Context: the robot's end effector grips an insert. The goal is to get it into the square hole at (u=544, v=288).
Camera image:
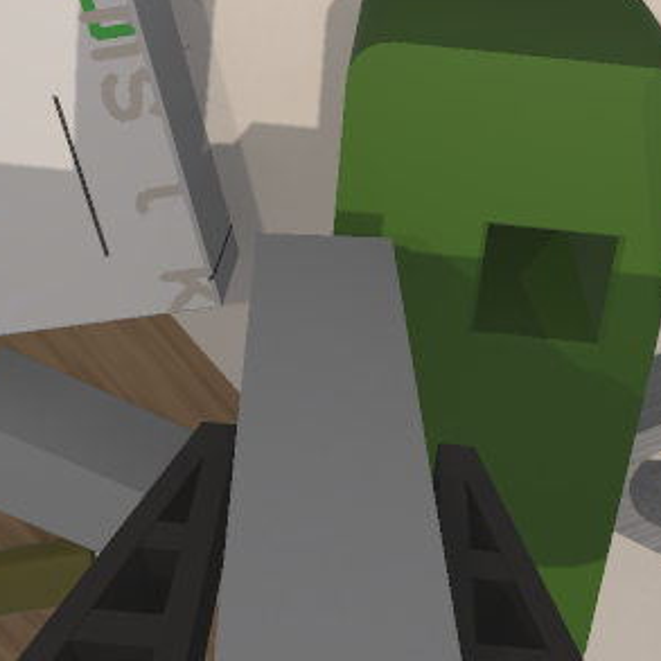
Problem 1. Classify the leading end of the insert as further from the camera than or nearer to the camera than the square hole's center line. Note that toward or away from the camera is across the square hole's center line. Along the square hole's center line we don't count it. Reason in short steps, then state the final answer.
Tip at (319, 293), square hole at (544, 288)
Gap along the axis ≈ 7.3 mm
Pushed straight in, it lands at (326, 256)
Its miss has a component of 32.5 px nearer to the camera
Scale that way ≈ 7.01 px/mm
Offset = 32.5 / 7.01 = 4.6 mm
So: Nearer

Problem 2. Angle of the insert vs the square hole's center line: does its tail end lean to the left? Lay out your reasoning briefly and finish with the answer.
Tip at (319, 293)
30 mm back along its center line: (324, 508)
If it were straight, that would be at (280, 521)
The difference has a component of 44.7 px to the right
At about 12.02 px/mm, that's 44.7 / 12.02 = 3.7 mm
Its tail end leans asin(3.7 / 30) = 7° that way, so its tip points to the left
So: No

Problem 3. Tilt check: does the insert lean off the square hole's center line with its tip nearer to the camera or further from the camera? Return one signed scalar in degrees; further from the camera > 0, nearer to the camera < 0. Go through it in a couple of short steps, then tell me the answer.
Tip at (319, 293)
30 mm back along its center line: (324, 508)
If it were straight, that would be at (280, 521)
The difference has a component of 10.6 px nearer to the camera
At about 9.26 px/mm, that's 10.6 / 9.26 = 1.1 mm
Its tail end leans asin(1.1 / 30) = 2° that way, so its tip points further from the camera
So: 2

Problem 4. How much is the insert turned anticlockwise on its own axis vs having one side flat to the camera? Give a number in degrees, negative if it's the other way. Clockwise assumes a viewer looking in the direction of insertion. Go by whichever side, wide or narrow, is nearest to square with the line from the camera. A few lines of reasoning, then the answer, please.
Across its tip, its midline runs from (253, 291) to (385, 296)
Square to the camera, that would run from (253, 297) to (385, 290)
So it's rolled about 5° clockwise
So: -5
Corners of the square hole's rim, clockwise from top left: (488, 226), (620, 240), (598, 347), (472, 334)
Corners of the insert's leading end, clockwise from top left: (256, 232), (391, 237), (379, 352), (249, 348)
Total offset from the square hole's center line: 26.7 mm
